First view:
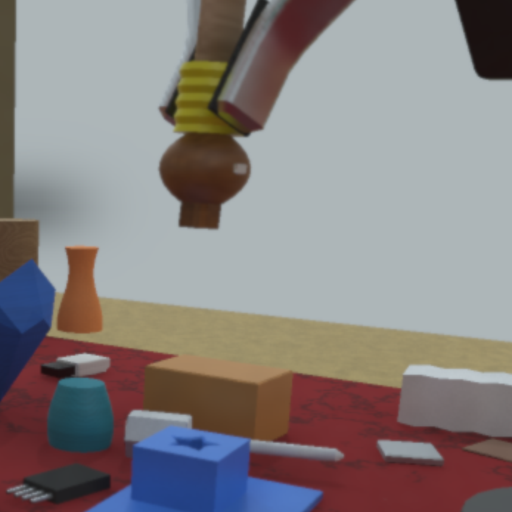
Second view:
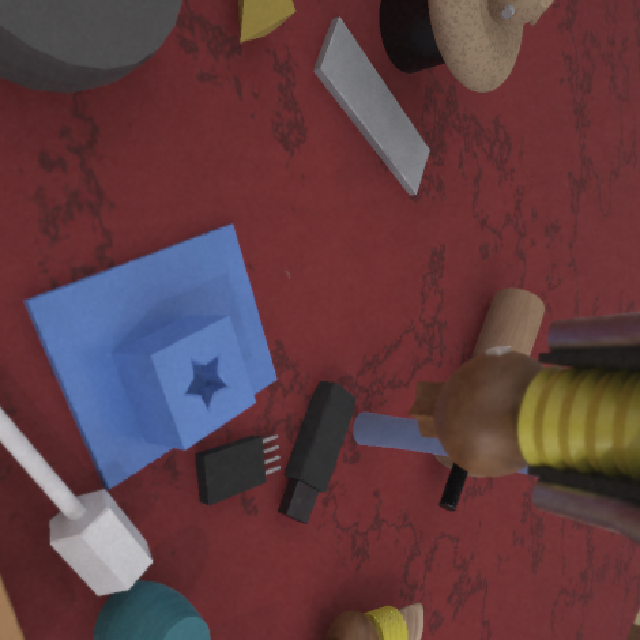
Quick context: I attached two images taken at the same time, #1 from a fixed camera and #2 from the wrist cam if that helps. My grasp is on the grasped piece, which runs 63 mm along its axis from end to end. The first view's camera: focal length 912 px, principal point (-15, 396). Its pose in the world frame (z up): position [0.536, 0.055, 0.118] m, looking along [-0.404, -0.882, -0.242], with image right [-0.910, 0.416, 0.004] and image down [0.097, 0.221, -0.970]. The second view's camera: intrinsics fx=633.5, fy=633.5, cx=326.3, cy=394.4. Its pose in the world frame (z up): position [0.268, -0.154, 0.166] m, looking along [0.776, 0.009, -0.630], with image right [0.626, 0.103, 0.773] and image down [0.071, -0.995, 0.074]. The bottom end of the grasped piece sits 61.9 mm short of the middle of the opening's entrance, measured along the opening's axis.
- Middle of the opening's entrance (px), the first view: (192, 442)
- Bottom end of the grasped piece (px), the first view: (198, 227)
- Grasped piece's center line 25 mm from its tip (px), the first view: (208, 134)
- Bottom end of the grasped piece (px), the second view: (423, 407)
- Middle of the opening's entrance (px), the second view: (207, 381)
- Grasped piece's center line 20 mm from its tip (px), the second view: (521, 414)
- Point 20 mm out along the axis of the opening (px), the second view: (263, 386)
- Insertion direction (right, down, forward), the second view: [-0.77, -0.07, 0.63]
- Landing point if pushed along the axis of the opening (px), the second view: (212, 386)
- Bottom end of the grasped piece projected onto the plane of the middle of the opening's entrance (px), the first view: (185, 442)
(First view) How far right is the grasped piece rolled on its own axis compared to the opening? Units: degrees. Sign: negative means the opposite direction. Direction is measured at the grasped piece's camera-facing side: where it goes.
-14
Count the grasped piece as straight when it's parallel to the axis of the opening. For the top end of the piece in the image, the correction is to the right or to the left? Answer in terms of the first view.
left
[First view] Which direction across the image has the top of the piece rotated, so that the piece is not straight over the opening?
Right
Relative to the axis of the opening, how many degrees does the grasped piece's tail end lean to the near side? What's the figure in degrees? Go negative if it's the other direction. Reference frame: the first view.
-1
